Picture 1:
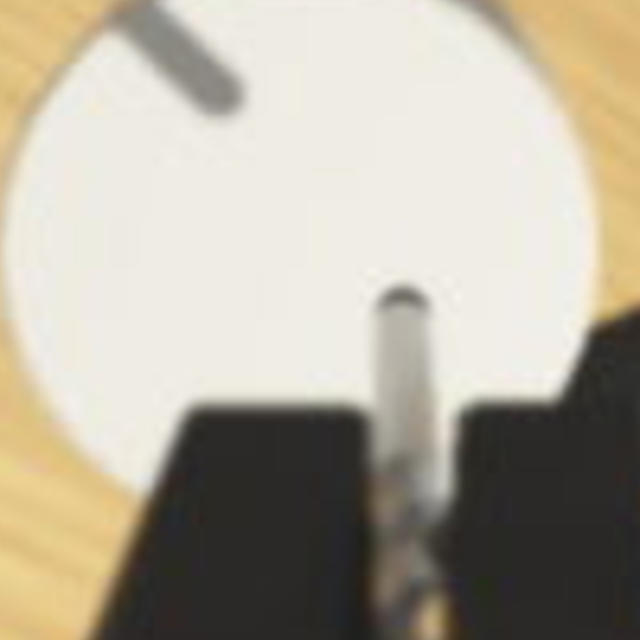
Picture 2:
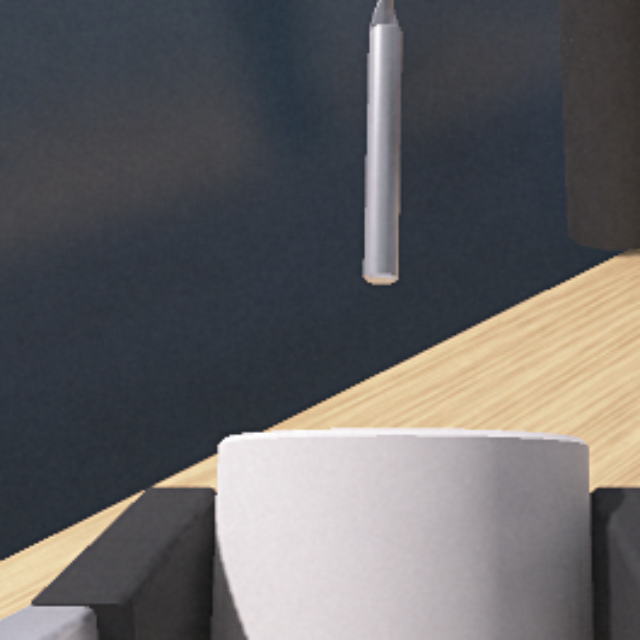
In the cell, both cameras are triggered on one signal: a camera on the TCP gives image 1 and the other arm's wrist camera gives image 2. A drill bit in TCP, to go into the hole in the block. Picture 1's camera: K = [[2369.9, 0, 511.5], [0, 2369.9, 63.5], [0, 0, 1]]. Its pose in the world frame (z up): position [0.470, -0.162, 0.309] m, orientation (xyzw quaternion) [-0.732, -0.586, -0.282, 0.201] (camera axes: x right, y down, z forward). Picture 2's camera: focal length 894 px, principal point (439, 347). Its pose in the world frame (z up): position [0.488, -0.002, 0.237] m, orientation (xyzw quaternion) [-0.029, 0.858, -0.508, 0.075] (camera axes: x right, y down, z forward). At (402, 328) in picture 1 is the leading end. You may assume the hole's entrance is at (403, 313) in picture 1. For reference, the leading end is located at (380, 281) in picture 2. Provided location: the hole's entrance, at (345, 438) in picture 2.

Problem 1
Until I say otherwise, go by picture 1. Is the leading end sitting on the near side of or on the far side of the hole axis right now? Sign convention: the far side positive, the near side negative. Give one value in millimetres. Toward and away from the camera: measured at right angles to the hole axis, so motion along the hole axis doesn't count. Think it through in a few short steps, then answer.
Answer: Picture 1: leading end at (402, 328), hole at (403, 313)
Picture 2: leading end at (380, 281), hole at (345, 438)
Let g be the gap along the axis, d the offset away from picture 1's camera, and s the offset to the right in picture 1
s ≈ 0.0 mm
In picture 1 it looks 0.9 mm out along the axis: 0.27 g + 0.96 d = 0.9
In picture 2 it looks 16.2 mm out along the axis: 1.0 g - 0.02 d + 0.06 s = 16.2
Solving: g = 16.1 mm, d = -3.6 mm
Answer: -3.6
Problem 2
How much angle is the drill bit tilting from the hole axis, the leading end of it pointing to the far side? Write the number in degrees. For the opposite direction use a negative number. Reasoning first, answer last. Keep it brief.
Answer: If it were straight, the drill bit would be seen about 16° from end-on
It's seen about 16° from end-on
Its tail end leans 16 - 16 = 0°
Answer: 0
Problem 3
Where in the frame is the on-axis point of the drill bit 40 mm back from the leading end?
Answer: (406, 592)
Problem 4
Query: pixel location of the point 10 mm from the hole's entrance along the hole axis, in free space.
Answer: (403, 358)
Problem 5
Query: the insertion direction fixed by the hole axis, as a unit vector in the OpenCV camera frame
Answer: [-0.05, -0.17, 0.98]
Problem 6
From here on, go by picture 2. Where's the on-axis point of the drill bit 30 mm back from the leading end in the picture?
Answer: (386, 11)
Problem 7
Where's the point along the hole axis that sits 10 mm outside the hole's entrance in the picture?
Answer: (346, 341)
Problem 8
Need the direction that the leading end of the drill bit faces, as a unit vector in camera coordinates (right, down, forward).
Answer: [-0.01, 0.99, -0.16]
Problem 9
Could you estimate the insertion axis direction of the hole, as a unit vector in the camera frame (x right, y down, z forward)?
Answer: [0.00, 0.99, -0.16]
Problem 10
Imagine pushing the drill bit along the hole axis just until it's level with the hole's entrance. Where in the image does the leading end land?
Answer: (379, 437)
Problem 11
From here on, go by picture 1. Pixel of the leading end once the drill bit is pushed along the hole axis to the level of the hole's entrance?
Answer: (401, 258)
